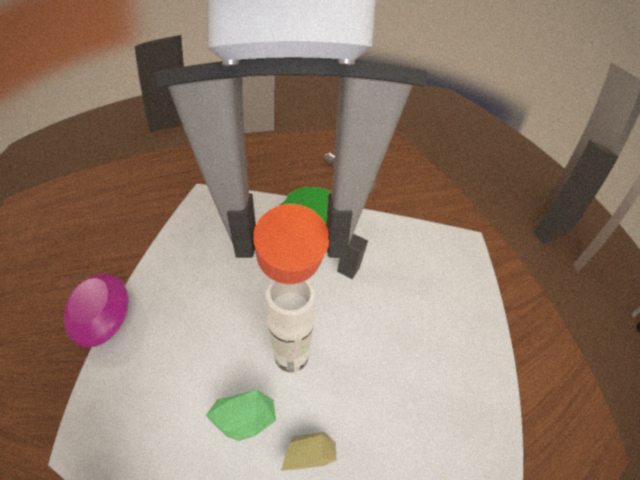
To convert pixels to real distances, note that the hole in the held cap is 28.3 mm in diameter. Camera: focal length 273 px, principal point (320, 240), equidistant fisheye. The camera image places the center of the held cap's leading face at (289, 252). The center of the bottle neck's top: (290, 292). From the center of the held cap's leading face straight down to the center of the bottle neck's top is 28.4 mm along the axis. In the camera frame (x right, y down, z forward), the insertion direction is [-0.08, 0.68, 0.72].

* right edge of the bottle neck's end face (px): (314, 292)
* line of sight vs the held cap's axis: 24°
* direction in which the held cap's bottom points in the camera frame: [-0.16, 0.45, 0.88]
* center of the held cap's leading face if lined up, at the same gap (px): (290, 259)
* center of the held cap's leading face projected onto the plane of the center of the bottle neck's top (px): (289, 286)
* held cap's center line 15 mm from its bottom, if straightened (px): (289, 230)

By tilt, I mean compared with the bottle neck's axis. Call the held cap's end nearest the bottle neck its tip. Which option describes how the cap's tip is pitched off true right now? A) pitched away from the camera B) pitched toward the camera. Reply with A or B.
A

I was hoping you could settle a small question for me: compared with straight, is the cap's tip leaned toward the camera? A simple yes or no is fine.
No

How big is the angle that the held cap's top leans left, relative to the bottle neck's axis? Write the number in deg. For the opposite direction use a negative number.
-3

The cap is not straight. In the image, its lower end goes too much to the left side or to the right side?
left

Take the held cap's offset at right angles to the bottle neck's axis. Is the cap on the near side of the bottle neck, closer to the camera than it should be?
No

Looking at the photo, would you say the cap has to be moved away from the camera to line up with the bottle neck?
No
